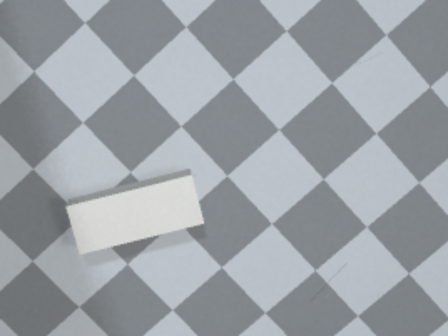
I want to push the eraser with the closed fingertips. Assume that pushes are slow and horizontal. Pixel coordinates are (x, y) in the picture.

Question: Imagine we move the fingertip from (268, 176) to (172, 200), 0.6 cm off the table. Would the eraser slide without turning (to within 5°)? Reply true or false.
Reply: true
